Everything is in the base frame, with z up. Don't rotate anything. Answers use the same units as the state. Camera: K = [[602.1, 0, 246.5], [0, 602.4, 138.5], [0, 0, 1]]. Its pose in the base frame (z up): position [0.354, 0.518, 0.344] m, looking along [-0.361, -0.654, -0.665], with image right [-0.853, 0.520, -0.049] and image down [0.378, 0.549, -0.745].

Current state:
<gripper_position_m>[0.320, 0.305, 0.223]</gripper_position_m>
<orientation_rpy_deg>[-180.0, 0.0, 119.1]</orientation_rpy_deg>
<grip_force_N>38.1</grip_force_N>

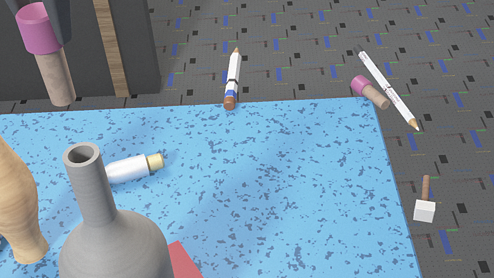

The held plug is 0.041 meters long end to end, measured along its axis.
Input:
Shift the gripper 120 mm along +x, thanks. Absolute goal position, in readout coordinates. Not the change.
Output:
[0.440, 0.305, 0.223]
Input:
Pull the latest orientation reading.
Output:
[-180.0, 0.0, 119.1]
